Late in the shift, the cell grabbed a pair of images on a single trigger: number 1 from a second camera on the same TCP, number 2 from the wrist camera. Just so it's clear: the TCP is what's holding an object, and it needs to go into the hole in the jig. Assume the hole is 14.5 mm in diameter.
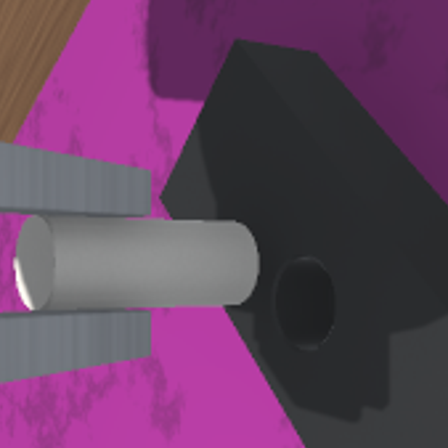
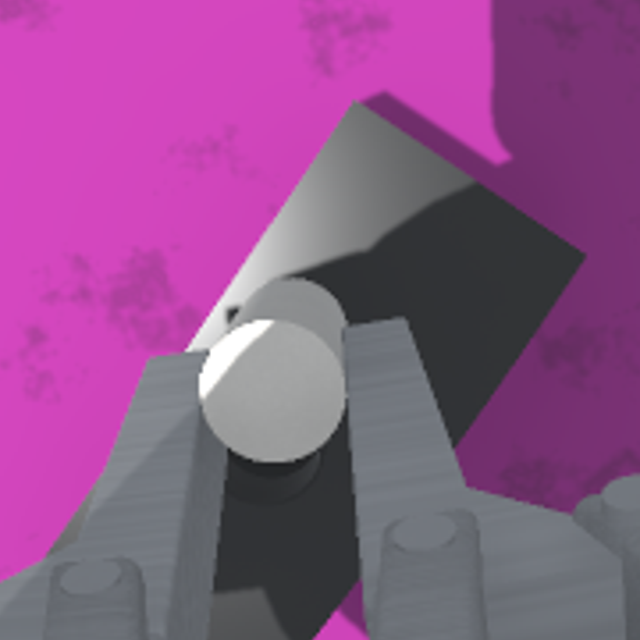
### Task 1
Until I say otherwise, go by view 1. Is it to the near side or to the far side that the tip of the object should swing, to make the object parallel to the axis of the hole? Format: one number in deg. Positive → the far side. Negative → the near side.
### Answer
0
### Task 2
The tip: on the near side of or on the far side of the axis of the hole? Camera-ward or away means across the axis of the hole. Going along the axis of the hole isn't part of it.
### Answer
far side
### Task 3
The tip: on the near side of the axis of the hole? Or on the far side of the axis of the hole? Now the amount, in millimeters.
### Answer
14.9 mm to the far side
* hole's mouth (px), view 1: (301, 303)
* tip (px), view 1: (232, 263)
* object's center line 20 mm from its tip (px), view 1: (130, 263)
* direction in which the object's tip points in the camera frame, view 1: [0.83, 0.00, 0.56]
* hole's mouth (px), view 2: (264, 449)
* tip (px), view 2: (291, 333)
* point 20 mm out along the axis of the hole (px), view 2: (252, 493)
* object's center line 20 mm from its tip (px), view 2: (282, 362)
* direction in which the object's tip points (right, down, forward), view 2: [0.06, 0.03, 1.00]
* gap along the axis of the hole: 2.4 mm
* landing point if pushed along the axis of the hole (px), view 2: (292, 330)
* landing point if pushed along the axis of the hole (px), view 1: (244, 263)
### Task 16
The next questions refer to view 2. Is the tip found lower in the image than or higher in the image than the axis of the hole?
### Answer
higher
